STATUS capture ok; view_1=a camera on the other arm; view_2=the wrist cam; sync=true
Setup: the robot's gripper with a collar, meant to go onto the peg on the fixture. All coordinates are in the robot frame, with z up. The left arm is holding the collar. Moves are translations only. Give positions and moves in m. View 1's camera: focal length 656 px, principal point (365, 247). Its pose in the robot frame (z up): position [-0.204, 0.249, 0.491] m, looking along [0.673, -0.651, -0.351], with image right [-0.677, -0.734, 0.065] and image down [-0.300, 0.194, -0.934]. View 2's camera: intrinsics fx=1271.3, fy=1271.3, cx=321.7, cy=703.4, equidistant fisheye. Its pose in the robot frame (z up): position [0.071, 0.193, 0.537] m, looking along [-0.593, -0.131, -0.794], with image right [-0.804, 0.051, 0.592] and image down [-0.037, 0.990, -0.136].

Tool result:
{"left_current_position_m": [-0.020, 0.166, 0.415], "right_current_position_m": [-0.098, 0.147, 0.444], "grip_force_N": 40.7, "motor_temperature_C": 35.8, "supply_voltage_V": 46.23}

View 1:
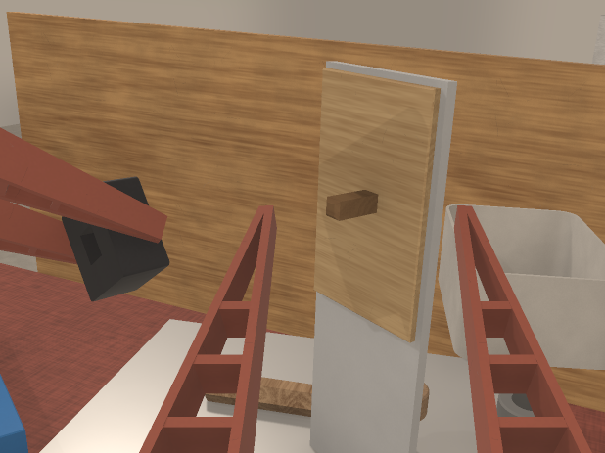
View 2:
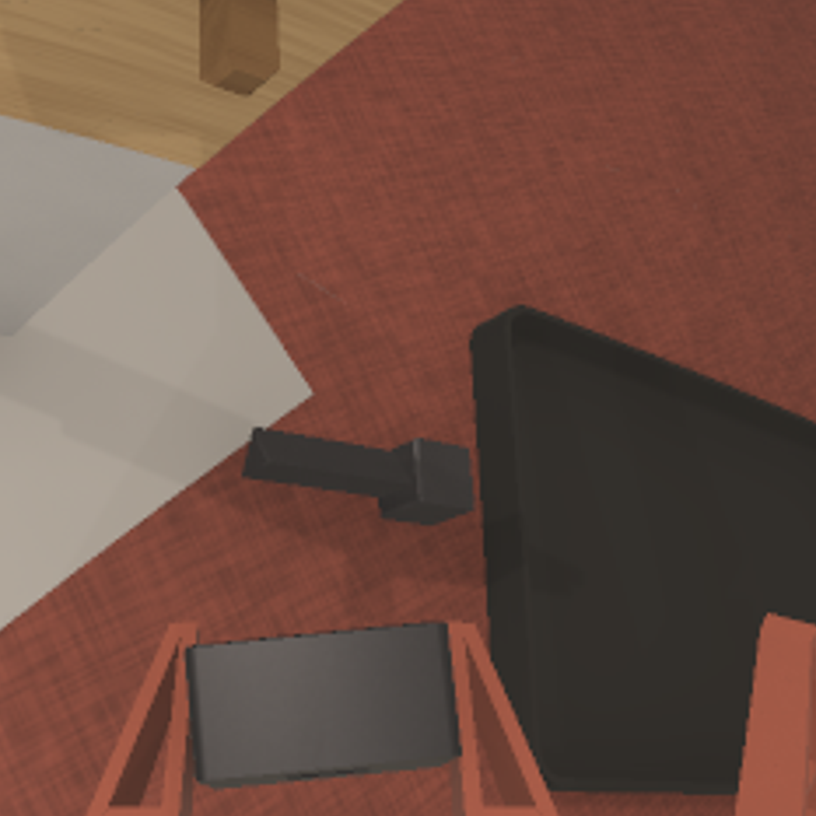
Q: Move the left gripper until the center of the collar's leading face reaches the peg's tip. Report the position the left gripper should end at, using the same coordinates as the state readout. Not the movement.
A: [-0.016, 0.084, 0.409]
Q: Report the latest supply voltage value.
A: 46.23 V
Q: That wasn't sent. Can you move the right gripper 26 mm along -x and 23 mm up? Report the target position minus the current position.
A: [-0.026, 0.000, 0.023]
